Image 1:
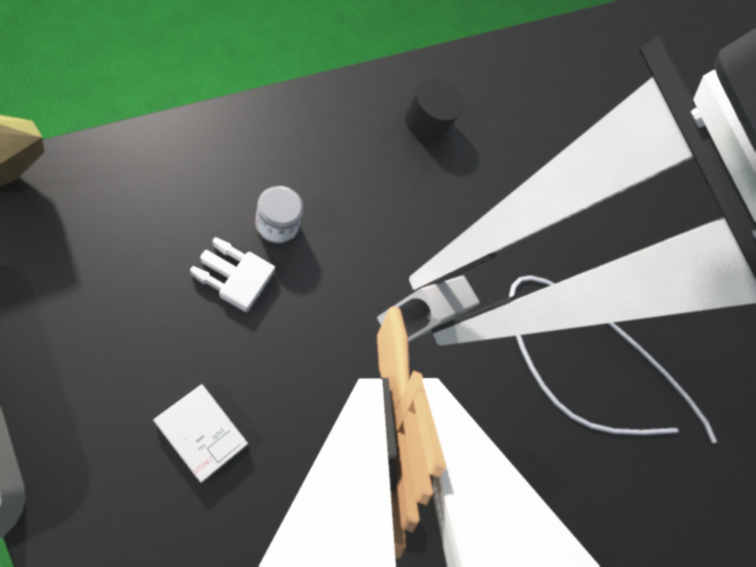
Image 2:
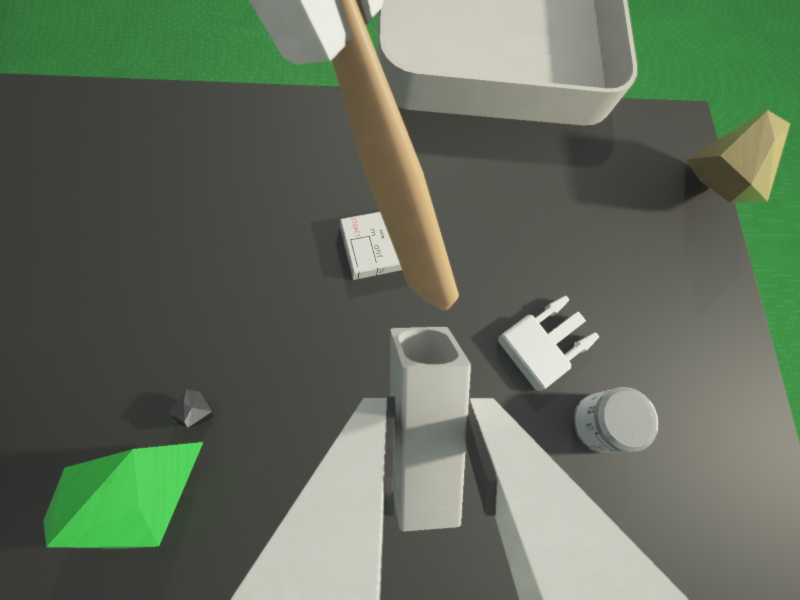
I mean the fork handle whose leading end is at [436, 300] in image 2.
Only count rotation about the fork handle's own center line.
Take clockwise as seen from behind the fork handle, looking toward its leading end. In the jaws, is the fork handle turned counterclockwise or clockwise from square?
Clockwise

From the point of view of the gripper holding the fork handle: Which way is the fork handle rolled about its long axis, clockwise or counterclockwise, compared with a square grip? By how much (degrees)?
23 degrees clockwise

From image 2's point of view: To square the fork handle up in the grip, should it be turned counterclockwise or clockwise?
Counterclockwise

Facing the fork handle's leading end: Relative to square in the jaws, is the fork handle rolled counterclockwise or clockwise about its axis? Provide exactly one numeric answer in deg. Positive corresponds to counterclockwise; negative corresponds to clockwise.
23

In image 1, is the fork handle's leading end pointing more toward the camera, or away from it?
Away
